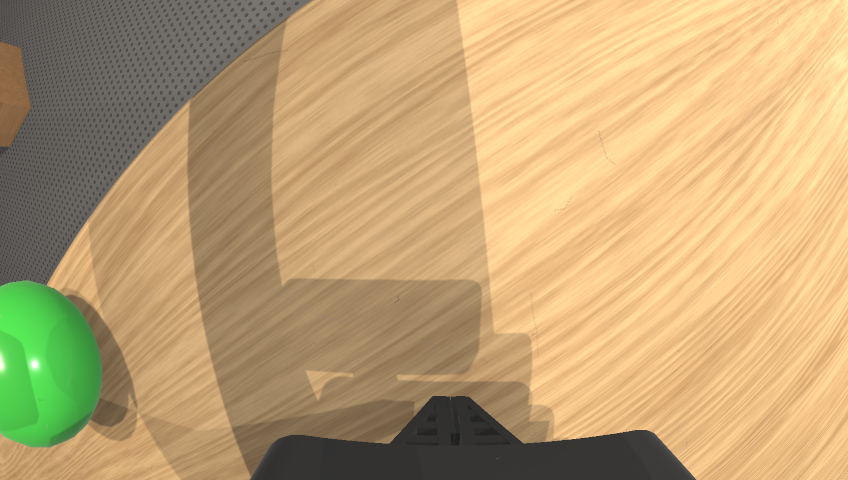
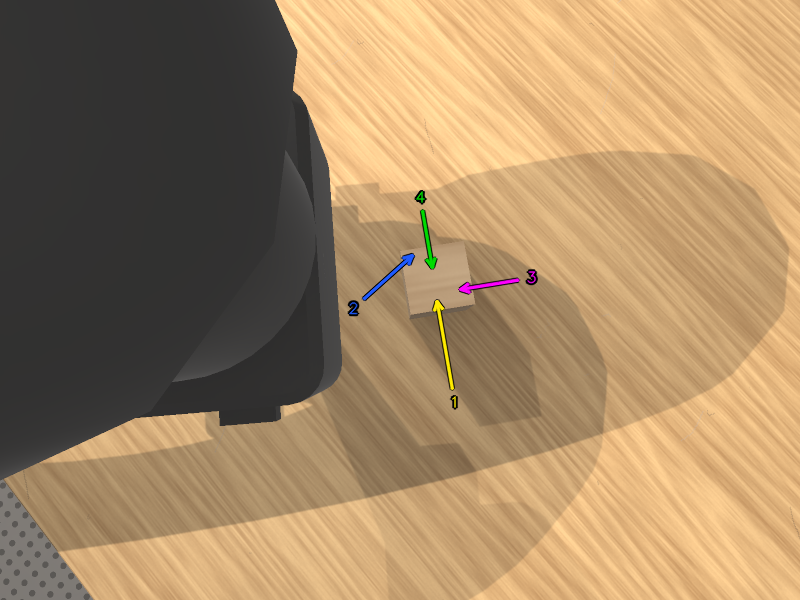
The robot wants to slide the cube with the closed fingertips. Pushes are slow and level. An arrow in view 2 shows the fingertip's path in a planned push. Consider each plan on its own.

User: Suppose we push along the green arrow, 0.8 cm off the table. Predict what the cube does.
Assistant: It slides along with almost no turn.

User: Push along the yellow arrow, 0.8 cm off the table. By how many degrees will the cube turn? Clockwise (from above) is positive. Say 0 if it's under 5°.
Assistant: 0

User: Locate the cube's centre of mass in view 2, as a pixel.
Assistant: [435, 282]
